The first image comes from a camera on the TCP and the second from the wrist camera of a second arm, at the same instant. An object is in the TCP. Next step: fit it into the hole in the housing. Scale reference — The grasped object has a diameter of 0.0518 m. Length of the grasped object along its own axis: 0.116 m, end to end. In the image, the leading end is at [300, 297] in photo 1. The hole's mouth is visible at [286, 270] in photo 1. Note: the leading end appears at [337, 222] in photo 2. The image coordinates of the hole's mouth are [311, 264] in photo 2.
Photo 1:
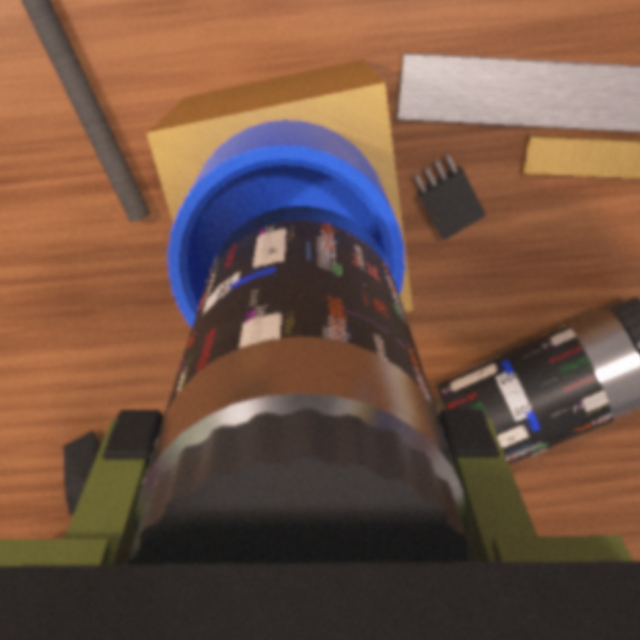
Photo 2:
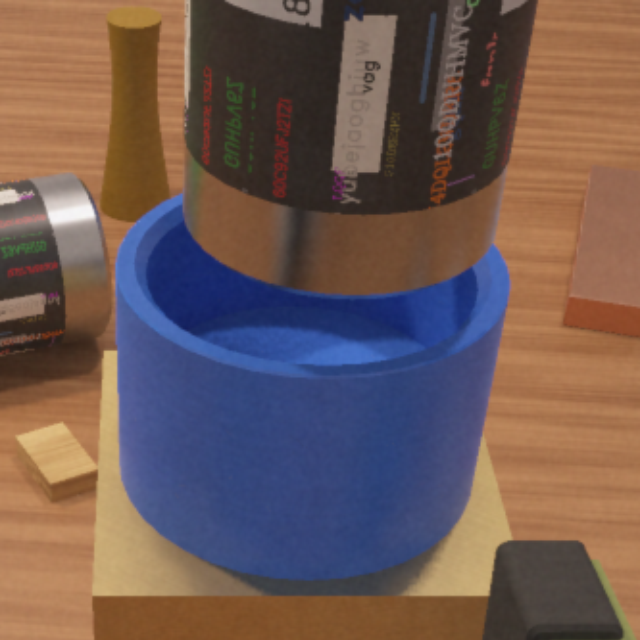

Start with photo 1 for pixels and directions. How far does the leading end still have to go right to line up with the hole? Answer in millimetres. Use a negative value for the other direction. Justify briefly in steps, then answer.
Leading end at [300, 297], hole at [286, 270]
Gap along the axis ≈ 10.6 mm
Pushed straight in, it lands at [300, 284]
Its miss has a component of 14.2 px right
Scale that way ≈ 3.45 px/mm
Offset = 14.2 / 3.45 = 4.1 mm
Answer: -4.1
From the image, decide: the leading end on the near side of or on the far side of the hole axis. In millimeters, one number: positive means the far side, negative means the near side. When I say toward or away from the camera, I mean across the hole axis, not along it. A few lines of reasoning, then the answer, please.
Photo 1: leading end at [300, 297], hole at [286, 270]
Photo 2: leading end at [337, 222], hole at [311, 264]
Let g be the gap along the axis, d the offset away from photo 1's camera, and s the offset to the right in photo 1
s ≈ 4.1 mm
In photo 1 it looks 7.1 mm out along the axis: 0.33 g + 0.94 d - 0.03 s = 7.1
In photo 2 it looks 7.0 mm out along the axis: 0.86 g - 0.5 d - 0.05 s = 7.0
Solving: g = 10.7 mm, d = 3.9 mm
Answer: 3.9
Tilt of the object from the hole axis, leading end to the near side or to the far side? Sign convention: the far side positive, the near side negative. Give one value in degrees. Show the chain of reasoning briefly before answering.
Leading end at [300, 297]
50 mm back along its center line: [301, 382]
If it were straight, that would be at [301, 382]
The difference has a component of 0.0 px to the far side
At about 4.04 px/mm, that's 0.0 / 4.04 = 0.0 mm
Its tail end leans asin(0.0 / 50) = 0° that way
Answer: 0
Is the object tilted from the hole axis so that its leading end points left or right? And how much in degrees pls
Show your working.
Leading end at [300, 297]
50 mm back along its center line: [301, 382]
If it were straight, that would be at [301, 382]
The difference has a component of 0.0 px left
At about 4.57 px/mm, that's 0.0 / 4.57 = 0.0 mm
Its tail end leans asin(0.0 / 50) = 0° that way
Answer: 0 deg
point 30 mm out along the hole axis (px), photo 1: [284, 311]
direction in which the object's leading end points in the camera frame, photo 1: [-0.01, -0.52, 0.85]
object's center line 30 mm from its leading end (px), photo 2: [355, 46]
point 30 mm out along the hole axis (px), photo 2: [325, 99]
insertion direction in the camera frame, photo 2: [-0.01, 0.74, 0.68]
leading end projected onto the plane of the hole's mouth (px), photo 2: [332, 278]
